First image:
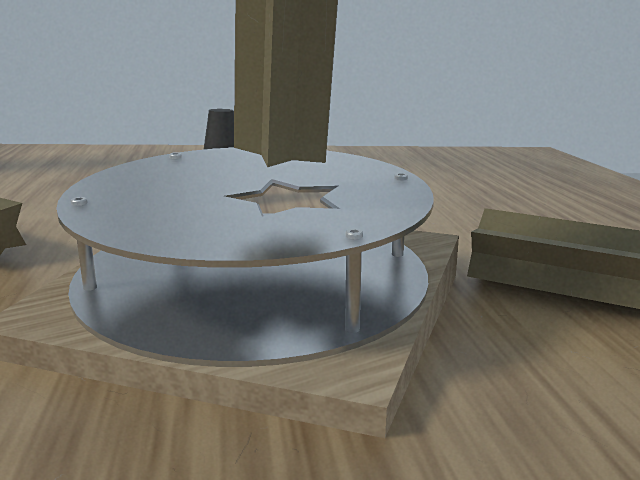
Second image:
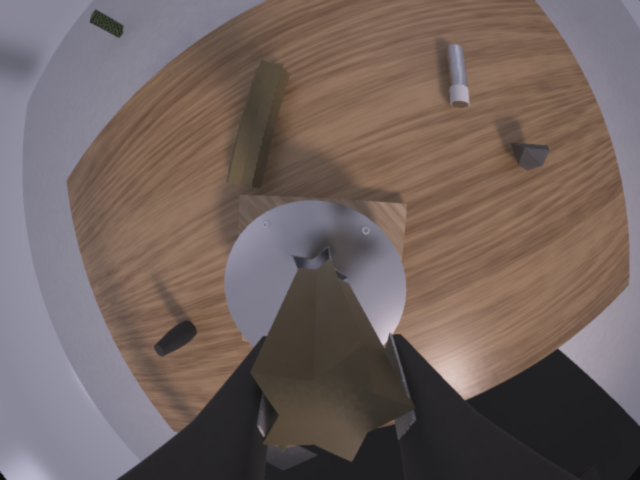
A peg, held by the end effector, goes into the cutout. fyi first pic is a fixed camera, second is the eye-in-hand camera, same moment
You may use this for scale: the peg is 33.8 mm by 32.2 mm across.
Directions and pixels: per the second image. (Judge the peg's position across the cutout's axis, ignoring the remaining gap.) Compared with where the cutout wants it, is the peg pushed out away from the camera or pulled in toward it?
Pulled in

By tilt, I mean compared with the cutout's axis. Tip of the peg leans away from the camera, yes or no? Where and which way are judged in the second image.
Yes

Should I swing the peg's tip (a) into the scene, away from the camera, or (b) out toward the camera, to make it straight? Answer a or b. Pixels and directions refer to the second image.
b

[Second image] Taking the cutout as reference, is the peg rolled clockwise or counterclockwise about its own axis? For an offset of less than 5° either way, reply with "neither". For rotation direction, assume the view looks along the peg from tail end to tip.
neither

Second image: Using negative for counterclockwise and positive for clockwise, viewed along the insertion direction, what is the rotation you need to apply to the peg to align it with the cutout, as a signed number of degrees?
+3°

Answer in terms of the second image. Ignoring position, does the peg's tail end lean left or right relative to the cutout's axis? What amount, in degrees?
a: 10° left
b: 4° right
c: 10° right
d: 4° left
b

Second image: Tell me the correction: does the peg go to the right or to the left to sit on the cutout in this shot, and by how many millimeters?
To the left, 4.6 millimeters

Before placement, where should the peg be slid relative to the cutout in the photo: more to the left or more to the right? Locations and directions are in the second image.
It should be slid more to the left.
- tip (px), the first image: (283, 150)
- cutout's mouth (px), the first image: (287, 196)
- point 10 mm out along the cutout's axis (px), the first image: (286, 170)
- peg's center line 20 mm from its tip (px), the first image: (286, 95)
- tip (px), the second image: (321, 283)
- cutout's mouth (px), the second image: (316, 276)
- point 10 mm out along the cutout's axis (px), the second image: (315, 280)
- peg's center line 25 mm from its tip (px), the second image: (321, 294)
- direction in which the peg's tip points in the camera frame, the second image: [0.00, -0.02, 1.00]
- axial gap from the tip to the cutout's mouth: 18.8 mm
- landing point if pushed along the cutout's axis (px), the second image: (323, 275)
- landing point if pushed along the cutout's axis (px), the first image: (284, 200)
